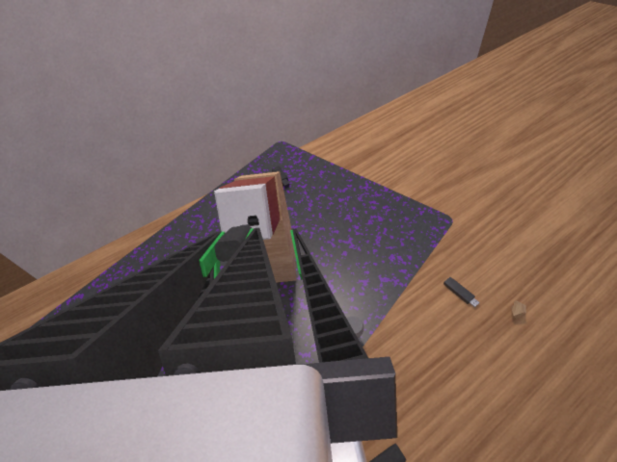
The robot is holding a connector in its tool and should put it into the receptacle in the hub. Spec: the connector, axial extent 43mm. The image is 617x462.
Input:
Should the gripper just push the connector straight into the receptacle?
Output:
Yes. It's lined up and straight, so push it straight in.
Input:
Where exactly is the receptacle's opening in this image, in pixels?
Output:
(252, 220)
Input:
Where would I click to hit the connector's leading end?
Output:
(245, 230)
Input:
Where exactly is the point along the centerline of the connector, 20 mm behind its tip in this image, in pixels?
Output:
(238, 238)
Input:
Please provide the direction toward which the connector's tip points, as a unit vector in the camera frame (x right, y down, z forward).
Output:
[0.01, -0.24, 0.97]
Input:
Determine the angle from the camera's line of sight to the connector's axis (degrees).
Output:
18
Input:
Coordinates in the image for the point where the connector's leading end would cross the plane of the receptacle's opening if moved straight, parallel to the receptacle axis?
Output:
(252, 220)
